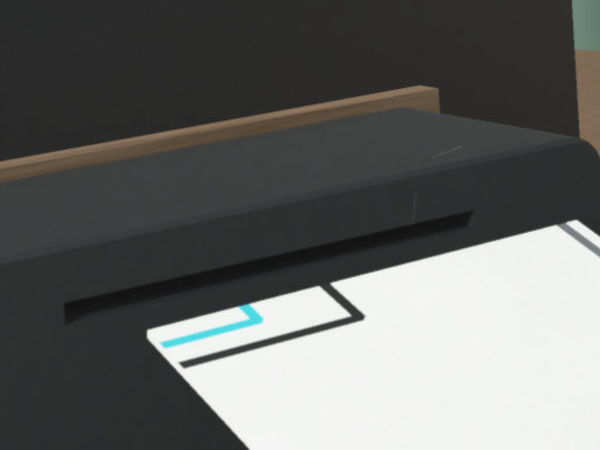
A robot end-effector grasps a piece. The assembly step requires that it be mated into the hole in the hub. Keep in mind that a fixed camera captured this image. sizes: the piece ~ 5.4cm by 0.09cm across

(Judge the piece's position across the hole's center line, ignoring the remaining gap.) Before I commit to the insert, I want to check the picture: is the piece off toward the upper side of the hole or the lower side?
It's off toward the upper side in the picture.
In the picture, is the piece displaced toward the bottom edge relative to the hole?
No
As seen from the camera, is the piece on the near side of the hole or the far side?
near
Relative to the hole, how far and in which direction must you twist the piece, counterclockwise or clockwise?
Twist it 2° clockwise.
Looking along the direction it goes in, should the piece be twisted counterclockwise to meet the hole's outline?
No.
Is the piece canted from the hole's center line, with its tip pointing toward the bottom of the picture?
No
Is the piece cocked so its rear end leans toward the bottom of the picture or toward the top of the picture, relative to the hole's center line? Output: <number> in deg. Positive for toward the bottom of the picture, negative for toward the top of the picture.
17
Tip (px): [373, 274]
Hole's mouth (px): [283, 263]
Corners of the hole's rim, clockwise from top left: [63, 302], [474, 210], [475, 229], [65, 324]
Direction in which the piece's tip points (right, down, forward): [-0.52, -0.36, 0.77]
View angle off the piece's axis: 44 degrees
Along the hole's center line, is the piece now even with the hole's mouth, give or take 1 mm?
No
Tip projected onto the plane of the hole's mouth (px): [282, 247]
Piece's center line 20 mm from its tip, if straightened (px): [487, 308]
